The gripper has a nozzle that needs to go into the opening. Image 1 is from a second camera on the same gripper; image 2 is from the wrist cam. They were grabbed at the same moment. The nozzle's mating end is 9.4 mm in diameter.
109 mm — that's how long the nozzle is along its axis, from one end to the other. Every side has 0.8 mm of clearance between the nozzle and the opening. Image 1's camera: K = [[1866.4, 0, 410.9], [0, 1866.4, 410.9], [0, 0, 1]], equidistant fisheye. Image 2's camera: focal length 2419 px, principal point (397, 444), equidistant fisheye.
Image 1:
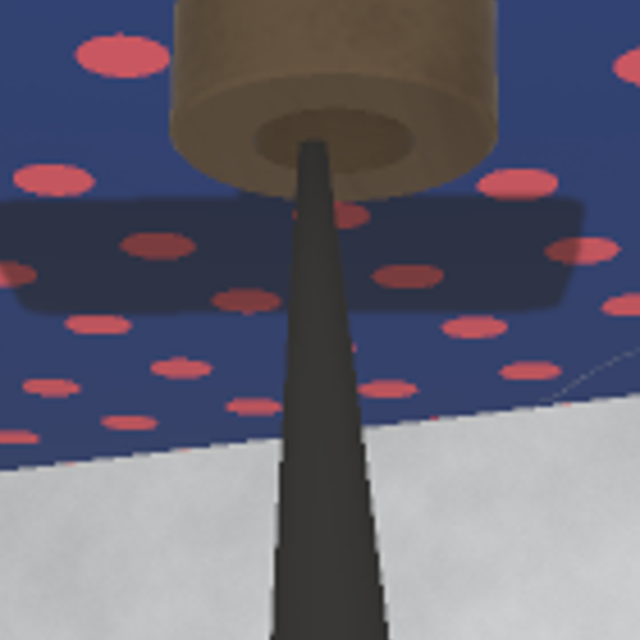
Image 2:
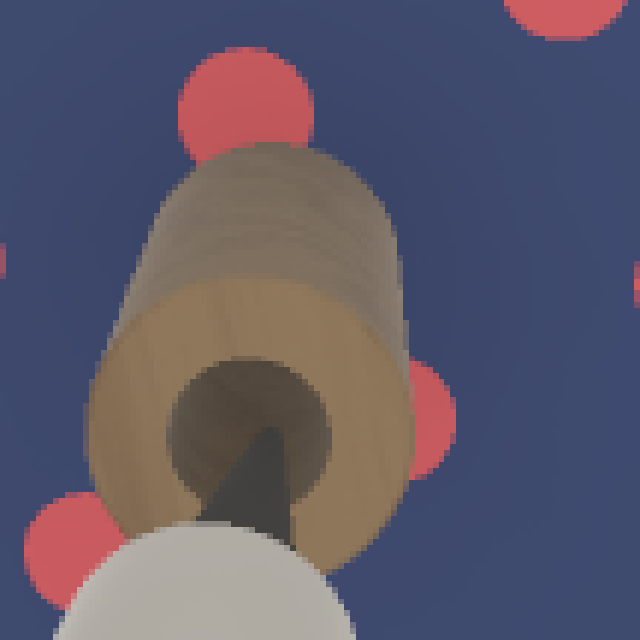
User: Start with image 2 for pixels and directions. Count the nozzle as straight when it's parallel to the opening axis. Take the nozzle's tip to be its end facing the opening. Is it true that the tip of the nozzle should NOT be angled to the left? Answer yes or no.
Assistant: no
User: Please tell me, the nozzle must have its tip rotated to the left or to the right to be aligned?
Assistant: To the left.
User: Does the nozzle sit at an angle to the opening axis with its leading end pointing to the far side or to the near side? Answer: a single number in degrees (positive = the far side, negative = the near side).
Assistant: 2.2
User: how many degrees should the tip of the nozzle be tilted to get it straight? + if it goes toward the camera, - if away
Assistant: +2.2°
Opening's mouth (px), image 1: (334, 142)
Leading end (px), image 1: (312, 144)
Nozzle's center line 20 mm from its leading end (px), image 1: (322, 438)
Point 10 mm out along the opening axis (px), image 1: (333, 283)
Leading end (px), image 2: (270, 440)
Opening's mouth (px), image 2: (248, 438)
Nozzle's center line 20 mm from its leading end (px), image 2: (247, 524)
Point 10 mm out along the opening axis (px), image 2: (242, 484)
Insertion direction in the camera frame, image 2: [-0.02, -0.29, 0.96]
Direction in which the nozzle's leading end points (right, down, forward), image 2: [0.02, -0.24, 0.97]
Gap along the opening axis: 0.2 mm
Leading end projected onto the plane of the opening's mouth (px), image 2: (270, 439)
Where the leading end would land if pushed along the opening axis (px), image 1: (312, 141)
